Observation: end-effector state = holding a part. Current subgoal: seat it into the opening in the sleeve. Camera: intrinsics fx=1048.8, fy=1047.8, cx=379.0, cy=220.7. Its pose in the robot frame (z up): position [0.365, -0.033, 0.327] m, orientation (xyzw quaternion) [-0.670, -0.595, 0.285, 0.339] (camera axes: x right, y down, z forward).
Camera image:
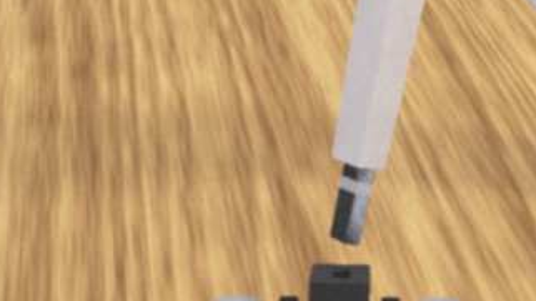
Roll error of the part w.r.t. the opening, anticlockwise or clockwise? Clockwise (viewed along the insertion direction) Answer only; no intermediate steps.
anticlockwise
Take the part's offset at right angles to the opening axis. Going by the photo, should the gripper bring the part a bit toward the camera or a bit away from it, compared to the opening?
A bit toward the camera, 3.0 mm.
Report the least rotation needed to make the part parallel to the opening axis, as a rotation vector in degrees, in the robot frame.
[9, -3, 5]
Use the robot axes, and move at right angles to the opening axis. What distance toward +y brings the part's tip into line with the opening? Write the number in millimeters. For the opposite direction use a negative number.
-0.4
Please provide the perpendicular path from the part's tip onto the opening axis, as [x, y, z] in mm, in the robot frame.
[2.6, -0.4, 1.3]
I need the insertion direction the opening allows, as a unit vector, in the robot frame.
[0.45, -0.06, -0.89]
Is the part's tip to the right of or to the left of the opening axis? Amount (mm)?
right, 0.1 mm
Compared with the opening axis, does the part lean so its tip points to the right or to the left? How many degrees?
left, 10°
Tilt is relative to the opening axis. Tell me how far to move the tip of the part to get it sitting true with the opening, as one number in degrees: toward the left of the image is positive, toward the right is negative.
-10°
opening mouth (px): (340, 273)
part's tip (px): (342, 240)
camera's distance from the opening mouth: 11.5 cm
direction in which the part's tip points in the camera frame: [-0.20, 0.96, 0.20]
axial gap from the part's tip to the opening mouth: 3.1 mm
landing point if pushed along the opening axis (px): (341, 267)
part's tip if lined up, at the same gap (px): (341, 245)
